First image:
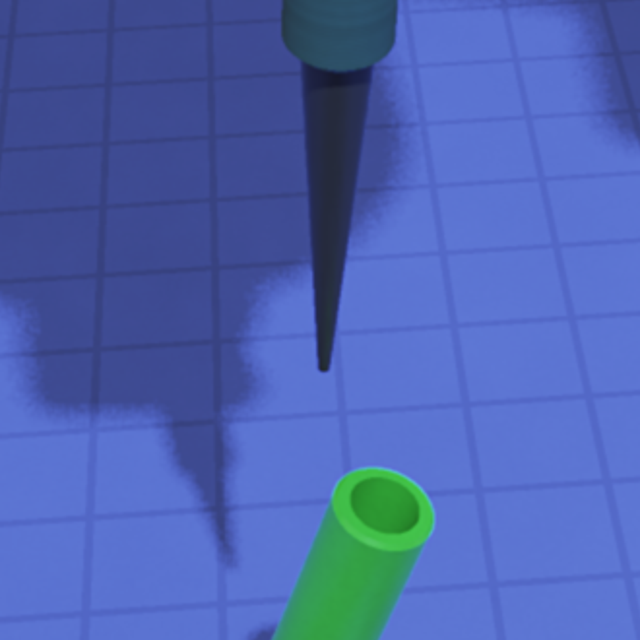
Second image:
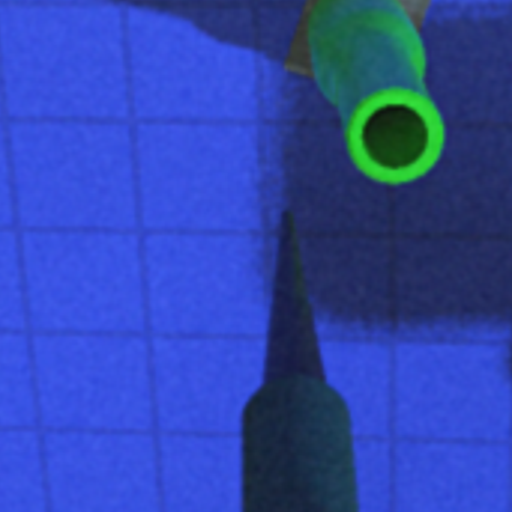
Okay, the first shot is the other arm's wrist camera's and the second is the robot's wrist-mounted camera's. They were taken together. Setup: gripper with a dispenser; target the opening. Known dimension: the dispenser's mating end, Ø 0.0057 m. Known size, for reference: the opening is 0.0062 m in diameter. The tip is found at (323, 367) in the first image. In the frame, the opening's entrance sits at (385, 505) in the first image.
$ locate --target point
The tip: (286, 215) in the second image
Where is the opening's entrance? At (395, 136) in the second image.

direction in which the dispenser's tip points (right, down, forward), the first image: [-0.06, 0.66, 0.75]
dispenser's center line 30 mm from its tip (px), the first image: (336, 91)
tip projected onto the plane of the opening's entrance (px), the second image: (285, 204)
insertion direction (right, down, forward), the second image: [0.00, -0.22, 0.98]
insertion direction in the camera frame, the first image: [-0.28, 0.64, 0.71]
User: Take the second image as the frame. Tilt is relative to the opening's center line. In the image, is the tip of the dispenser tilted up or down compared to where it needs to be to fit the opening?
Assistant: up
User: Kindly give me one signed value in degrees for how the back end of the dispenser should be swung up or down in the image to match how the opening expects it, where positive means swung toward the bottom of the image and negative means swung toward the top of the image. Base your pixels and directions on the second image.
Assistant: -13°
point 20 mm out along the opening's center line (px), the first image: (456, 344)
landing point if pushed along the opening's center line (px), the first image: (309, 405)
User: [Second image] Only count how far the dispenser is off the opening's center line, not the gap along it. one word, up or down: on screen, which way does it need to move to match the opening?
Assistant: up
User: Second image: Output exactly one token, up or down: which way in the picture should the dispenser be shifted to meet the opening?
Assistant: up
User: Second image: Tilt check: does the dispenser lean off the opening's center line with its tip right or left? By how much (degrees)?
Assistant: 0°
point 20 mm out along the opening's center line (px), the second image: (410, 181)
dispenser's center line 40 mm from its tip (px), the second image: (297, 456)
